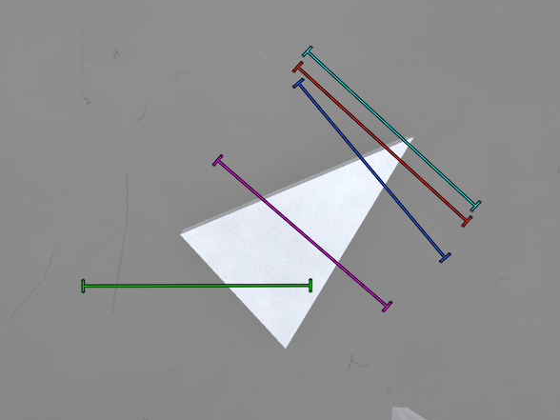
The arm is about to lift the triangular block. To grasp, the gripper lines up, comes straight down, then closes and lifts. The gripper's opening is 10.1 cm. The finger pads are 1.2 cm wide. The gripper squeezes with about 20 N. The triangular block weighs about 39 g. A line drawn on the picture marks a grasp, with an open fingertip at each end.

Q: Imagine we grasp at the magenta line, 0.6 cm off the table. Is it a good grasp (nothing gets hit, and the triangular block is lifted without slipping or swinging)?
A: Yes
